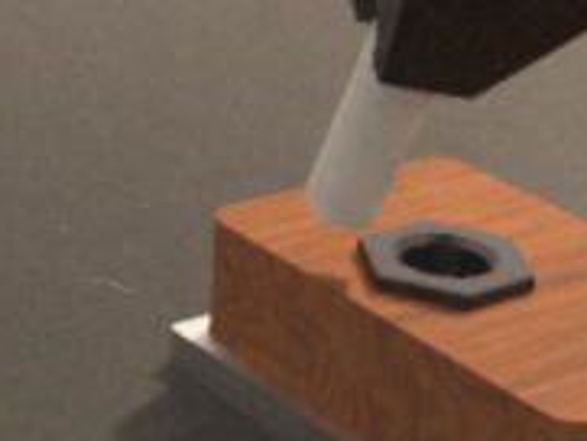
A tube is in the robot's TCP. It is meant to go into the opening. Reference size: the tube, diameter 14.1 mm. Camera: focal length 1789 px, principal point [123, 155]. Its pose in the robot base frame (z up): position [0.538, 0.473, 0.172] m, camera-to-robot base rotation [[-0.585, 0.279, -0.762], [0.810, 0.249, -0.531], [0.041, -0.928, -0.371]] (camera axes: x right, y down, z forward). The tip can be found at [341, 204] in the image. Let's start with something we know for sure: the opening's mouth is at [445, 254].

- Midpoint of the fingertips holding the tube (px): [407, 52]
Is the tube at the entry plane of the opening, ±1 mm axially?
No
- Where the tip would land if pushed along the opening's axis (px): [337, 247]
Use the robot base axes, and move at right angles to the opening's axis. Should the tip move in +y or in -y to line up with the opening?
+y
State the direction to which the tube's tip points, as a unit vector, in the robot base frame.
[-0.07, -0.32, -0.94]
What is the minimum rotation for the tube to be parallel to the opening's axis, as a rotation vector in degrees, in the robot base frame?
[19, -4, 0]
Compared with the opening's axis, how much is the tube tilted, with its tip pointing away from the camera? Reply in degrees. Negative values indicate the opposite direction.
12
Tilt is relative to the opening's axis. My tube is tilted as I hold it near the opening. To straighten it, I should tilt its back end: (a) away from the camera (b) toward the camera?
a
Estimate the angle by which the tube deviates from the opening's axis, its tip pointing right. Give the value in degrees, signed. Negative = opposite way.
-15
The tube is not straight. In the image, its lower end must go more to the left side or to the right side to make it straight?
right
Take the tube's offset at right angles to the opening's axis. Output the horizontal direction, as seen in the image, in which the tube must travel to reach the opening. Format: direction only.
right
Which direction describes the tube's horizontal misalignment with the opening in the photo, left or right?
Left
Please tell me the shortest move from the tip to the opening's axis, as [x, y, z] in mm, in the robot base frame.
[-10.3, 16.9, 0.0]
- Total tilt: 19°
